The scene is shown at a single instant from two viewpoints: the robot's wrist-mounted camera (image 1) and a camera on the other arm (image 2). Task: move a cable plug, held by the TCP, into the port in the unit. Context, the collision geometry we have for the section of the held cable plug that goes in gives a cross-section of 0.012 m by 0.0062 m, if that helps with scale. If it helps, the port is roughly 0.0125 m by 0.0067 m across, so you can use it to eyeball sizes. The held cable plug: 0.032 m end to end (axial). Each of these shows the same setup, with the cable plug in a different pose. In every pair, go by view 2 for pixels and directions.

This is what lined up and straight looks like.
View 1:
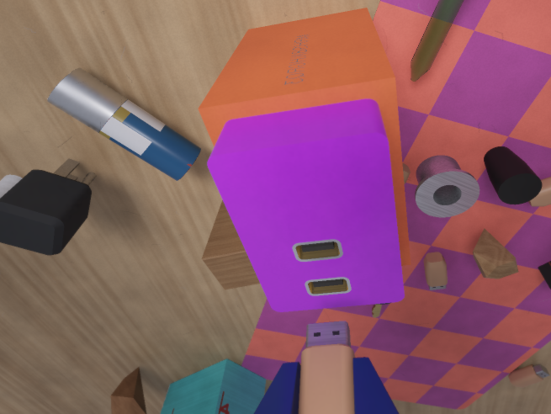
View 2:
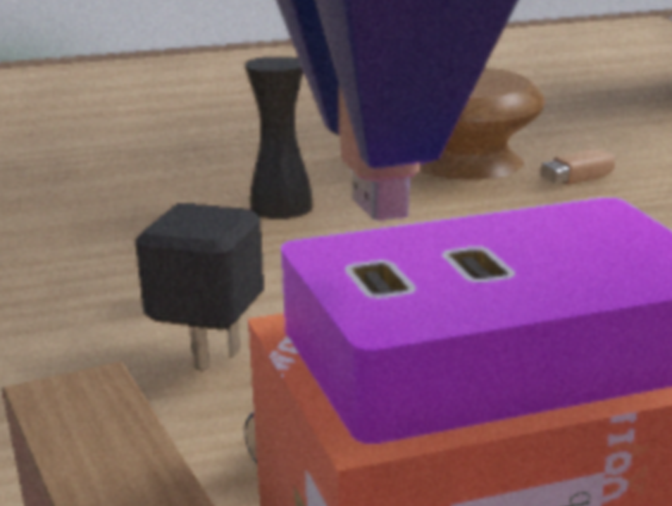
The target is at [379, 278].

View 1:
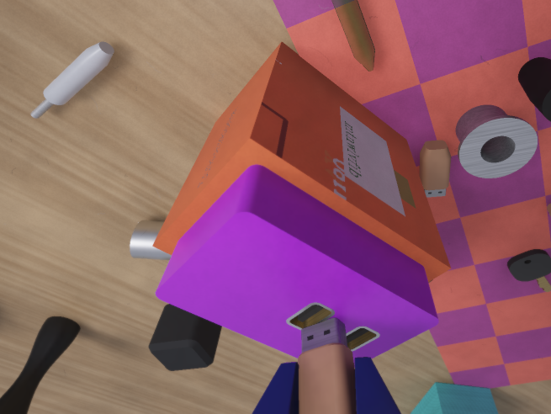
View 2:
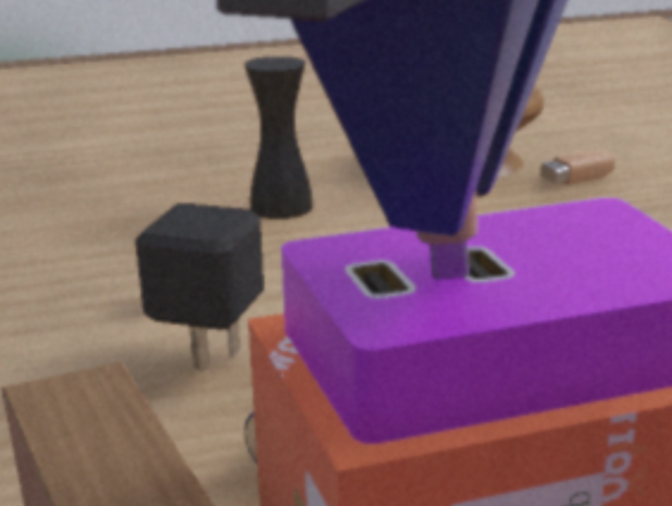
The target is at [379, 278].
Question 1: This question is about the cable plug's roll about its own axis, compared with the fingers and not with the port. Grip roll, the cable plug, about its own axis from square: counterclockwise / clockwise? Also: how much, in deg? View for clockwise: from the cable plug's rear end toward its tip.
18° counterclockwise
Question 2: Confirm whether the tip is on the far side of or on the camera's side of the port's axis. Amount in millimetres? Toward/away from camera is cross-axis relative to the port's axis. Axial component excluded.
5.1 mm to the far side
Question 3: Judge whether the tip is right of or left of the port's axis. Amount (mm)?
11.8 mm right
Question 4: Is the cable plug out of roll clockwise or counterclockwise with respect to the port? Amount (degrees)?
21° clockwise
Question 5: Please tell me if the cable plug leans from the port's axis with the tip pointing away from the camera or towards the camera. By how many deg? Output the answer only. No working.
3° away
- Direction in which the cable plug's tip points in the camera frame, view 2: [0.12, 0.84, 0.53]
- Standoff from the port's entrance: 0.7 mm

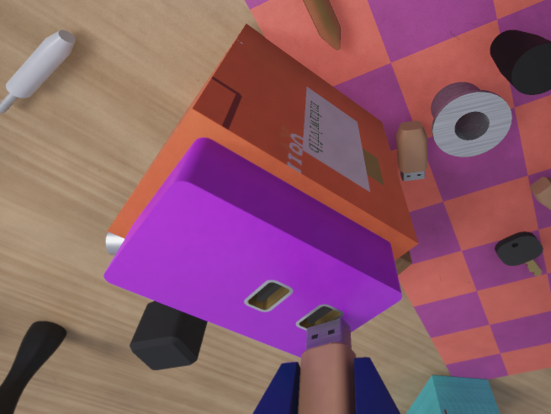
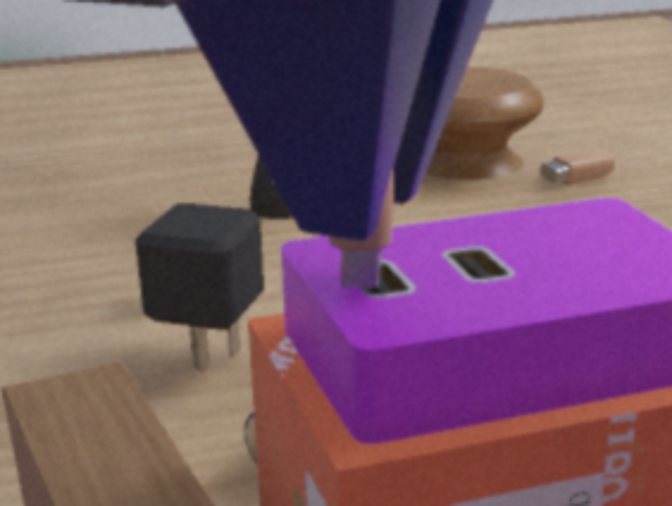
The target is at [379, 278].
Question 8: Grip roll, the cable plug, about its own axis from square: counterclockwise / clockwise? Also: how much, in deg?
20° counterclockwise
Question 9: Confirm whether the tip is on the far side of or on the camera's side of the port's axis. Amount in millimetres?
1.2 mm to the camera's side
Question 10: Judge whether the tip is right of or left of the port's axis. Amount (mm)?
3.1 mm left
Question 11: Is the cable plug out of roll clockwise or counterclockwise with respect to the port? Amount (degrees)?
22° clockwise
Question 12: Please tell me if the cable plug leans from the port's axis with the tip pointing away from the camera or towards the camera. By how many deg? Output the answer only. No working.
1° towards
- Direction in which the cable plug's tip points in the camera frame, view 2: [0.01, 0.88, 0.48]
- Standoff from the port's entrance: 1.4 mm
